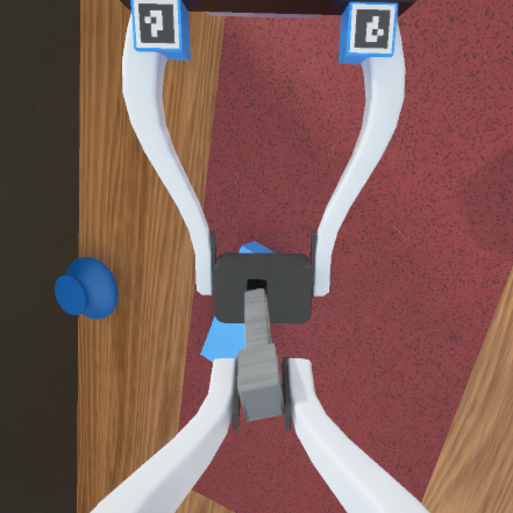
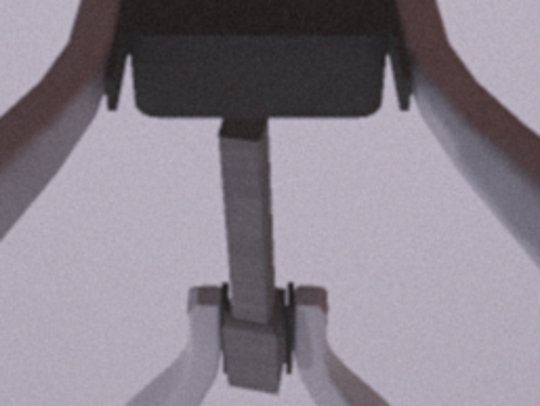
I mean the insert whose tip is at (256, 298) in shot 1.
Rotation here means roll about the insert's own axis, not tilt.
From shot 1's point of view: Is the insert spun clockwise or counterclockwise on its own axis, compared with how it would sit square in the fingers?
counterclockwise
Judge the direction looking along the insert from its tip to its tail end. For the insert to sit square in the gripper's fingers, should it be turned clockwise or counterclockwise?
counterclockwise
